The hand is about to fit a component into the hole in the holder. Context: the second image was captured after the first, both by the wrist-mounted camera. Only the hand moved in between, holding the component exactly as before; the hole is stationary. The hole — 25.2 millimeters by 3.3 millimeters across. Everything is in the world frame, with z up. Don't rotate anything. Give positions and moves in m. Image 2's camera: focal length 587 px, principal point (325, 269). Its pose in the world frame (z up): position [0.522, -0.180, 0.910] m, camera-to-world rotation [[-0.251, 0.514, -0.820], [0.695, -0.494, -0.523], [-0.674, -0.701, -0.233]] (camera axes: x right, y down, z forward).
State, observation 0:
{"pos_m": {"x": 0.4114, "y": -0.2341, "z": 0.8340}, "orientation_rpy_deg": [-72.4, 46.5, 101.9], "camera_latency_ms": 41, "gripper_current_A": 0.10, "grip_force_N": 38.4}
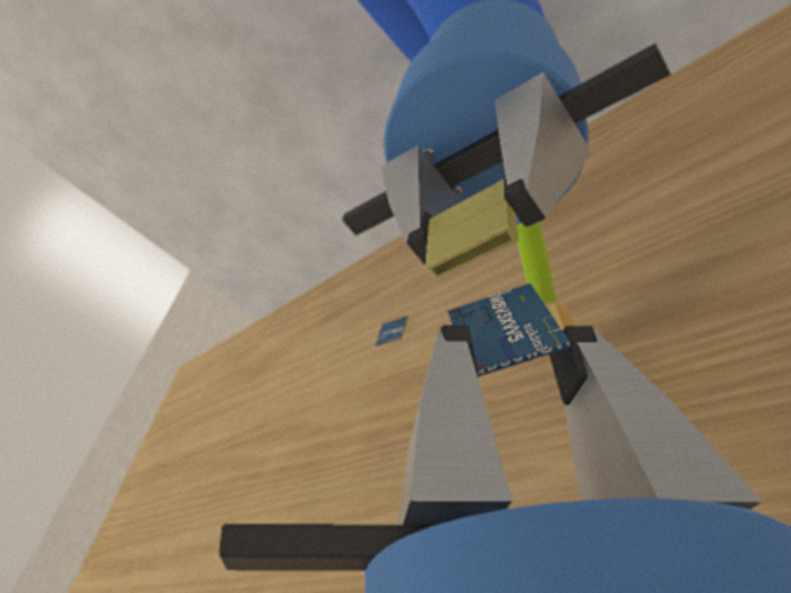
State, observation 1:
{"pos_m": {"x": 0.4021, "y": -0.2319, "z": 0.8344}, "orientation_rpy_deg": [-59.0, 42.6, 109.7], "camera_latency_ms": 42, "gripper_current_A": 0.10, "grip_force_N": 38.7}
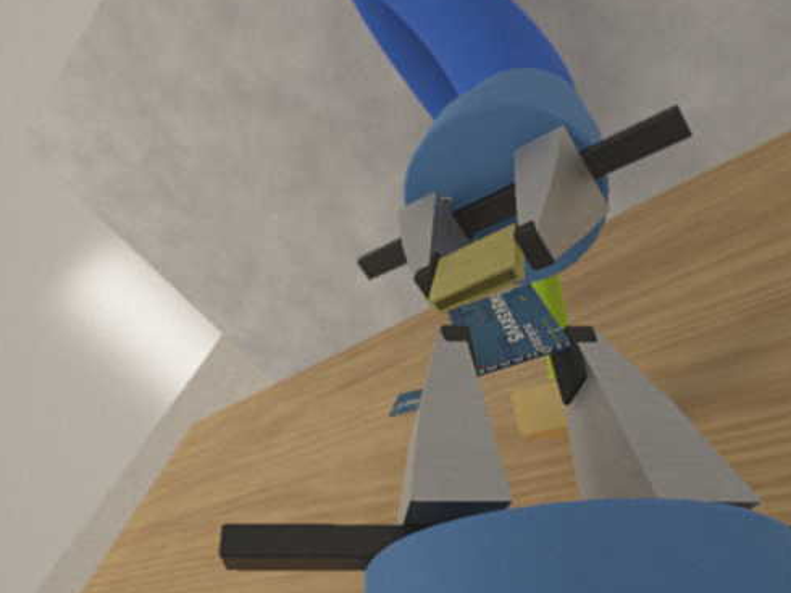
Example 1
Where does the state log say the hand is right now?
{"x": 0.4021, "y": -0.2319, "z": 0.8344}
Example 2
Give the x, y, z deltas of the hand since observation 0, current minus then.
{"x": -0.0093, "y": 0.0022, "z": 0.0004}
